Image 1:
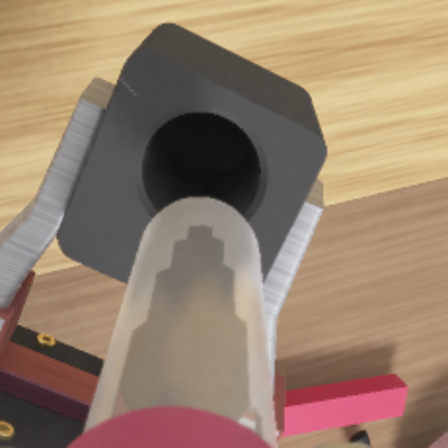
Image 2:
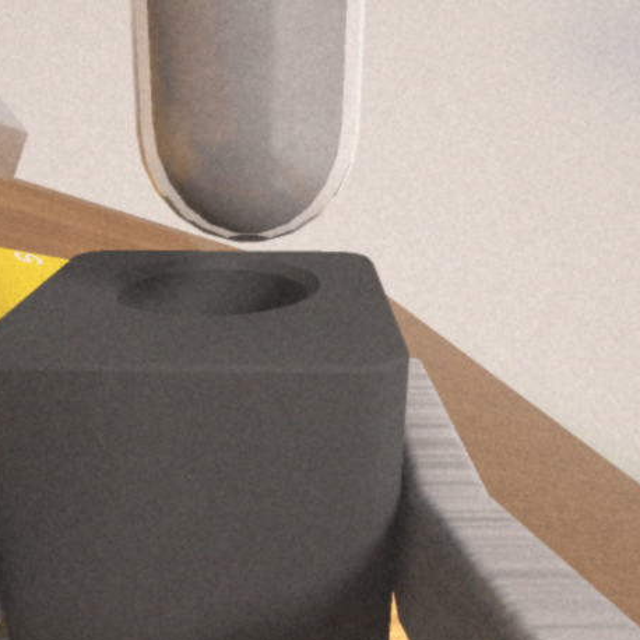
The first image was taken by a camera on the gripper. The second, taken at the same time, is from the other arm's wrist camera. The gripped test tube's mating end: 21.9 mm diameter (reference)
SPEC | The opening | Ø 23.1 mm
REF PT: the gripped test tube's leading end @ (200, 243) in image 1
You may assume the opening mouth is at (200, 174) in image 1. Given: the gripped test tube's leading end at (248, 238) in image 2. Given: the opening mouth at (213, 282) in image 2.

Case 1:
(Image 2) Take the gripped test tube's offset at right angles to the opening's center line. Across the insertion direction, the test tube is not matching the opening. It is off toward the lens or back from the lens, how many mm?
Toward the lens, 10.5 mm.

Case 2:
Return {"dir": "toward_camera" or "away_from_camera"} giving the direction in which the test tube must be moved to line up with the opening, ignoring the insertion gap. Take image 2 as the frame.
{"dir": "away_from_camera"}

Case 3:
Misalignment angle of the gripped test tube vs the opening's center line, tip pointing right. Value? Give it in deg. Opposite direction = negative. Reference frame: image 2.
-1

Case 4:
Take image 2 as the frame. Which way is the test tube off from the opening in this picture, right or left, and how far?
Right, 4.0 mm

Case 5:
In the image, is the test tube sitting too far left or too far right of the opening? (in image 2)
Right

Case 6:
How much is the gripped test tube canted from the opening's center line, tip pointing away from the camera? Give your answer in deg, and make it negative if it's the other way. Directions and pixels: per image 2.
-1

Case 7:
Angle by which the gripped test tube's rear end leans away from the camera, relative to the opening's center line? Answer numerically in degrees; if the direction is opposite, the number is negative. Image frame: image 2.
1
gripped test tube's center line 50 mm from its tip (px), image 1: (191, 335)
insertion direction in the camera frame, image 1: [0.00, -0.44, 0.90]
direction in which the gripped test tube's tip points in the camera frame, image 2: [-0.01, 0.94, 0.34]
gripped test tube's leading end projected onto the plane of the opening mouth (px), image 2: (249, 308)
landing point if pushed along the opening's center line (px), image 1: (202, 232)
